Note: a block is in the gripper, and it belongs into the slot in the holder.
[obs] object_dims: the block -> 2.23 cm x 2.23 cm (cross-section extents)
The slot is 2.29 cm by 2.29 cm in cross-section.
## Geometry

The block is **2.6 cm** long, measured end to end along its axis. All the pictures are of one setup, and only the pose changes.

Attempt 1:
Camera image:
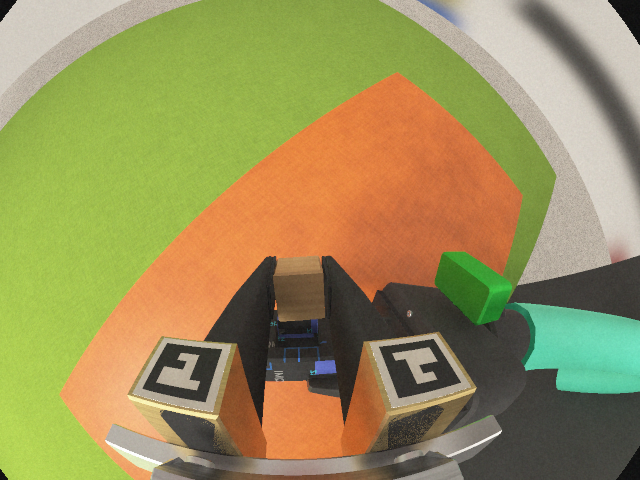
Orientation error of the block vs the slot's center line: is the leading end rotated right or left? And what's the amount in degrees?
2° right

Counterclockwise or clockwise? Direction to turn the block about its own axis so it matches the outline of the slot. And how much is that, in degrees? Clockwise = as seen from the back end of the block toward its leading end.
1° counterclockwise
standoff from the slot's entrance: 11.5 mm

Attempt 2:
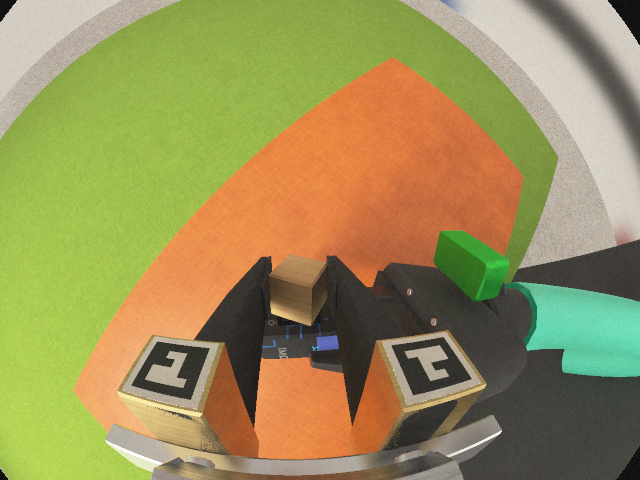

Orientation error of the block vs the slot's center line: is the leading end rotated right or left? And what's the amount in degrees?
4° left

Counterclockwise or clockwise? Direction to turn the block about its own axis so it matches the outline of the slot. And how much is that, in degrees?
25° counterclockwise
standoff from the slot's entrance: 3.4 mm

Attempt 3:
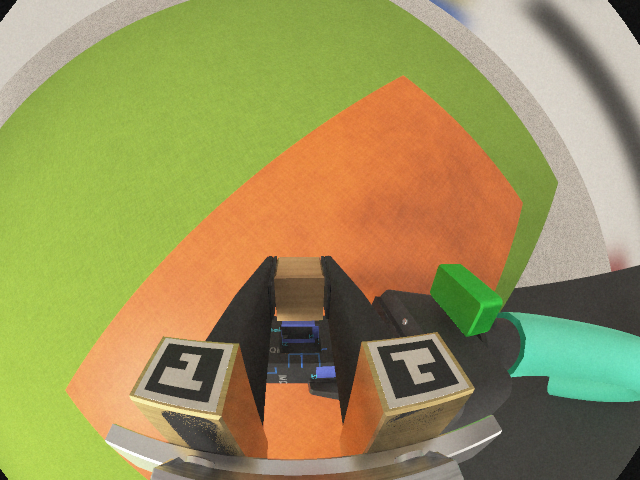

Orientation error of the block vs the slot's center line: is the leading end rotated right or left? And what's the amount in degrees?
0°

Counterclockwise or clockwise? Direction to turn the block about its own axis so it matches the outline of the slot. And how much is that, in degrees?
0°
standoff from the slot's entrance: 21.2 mm

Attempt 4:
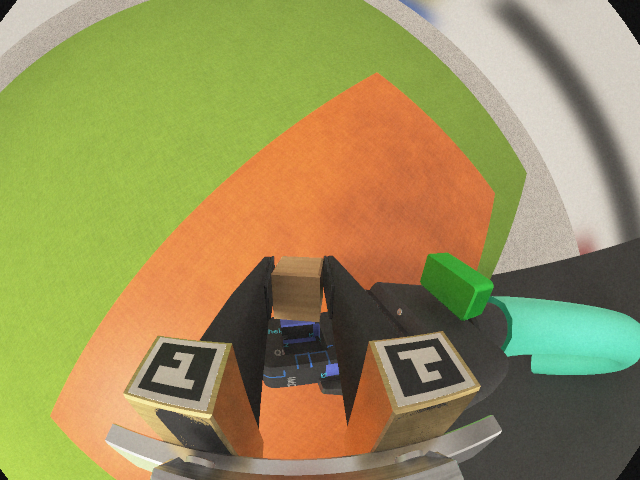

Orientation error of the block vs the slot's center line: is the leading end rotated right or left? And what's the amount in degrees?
0°

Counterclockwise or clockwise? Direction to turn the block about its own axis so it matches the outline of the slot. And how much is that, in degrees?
18° counterclockwise
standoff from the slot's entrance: 17.6 mm

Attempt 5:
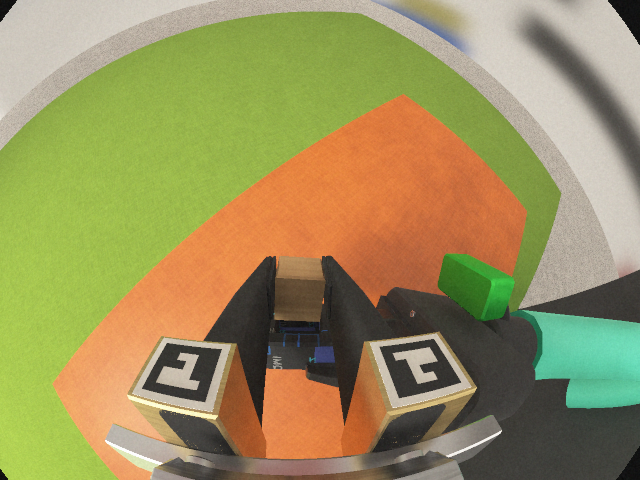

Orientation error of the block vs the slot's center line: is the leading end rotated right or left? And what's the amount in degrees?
4° left

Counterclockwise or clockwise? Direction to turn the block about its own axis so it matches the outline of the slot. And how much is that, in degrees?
2° clockwise
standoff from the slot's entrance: 6.1 mm

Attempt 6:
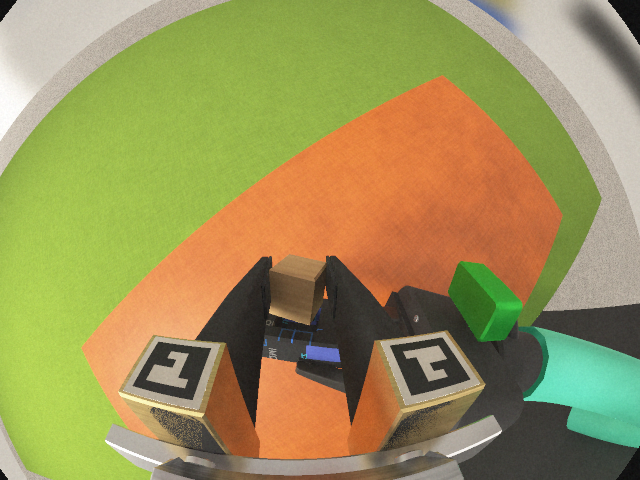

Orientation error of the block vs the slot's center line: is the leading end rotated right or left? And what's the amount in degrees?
4° left

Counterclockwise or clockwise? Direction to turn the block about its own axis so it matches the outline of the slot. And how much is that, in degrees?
10° counterclockwise
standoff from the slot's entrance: 8.9 mm
